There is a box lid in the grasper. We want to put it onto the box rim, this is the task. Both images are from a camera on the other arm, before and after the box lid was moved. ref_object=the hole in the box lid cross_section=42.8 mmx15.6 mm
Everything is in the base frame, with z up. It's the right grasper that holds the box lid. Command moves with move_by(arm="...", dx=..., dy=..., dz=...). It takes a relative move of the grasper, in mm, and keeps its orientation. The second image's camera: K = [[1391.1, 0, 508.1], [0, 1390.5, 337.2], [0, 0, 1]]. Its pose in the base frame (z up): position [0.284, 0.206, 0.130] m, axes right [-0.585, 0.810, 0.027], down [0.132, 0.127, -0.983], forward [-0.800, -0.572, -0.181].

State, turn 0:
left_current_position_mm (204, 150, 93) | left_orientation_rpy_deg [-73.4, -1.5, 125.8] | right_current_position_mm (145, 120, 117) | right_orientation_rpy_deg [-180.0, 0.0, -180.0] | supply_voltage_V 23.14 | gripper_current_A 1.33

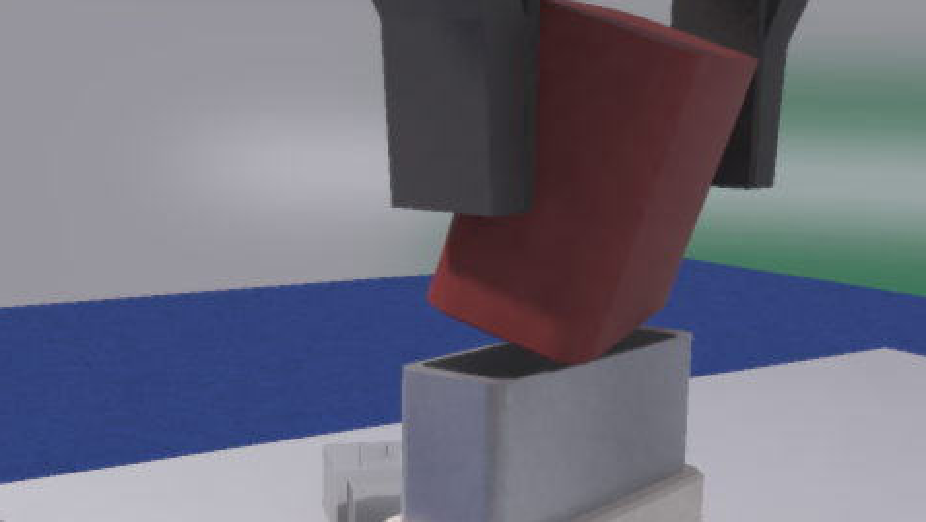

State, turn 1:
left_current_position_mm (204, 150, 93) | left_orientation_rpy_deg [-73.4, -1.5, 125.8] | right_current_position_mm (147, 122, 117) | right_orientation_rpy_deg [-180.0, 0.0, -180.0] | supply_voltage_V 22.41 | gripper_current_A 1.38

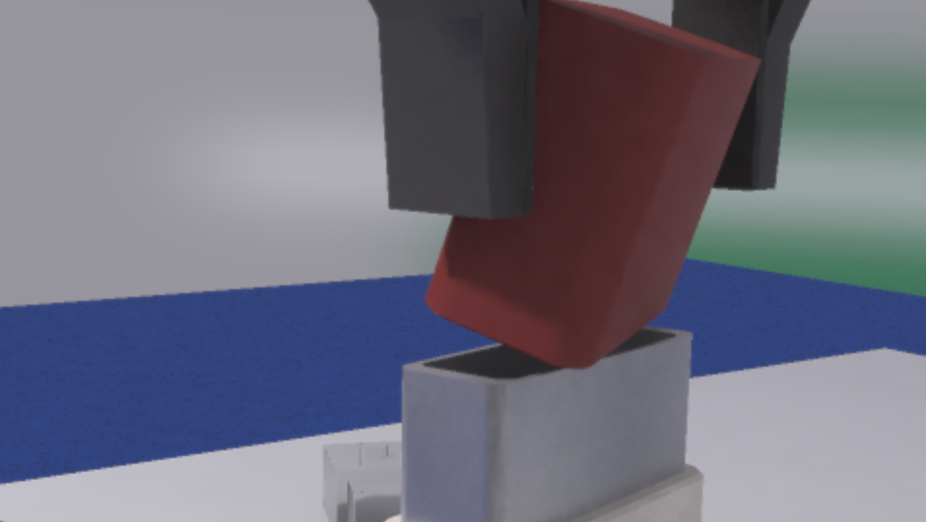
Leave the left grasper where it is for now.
move_by(arm="left", dx=0, dy=0, dz=0)
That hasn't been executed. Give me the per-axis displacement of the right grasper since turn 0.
(2, 2, 0)
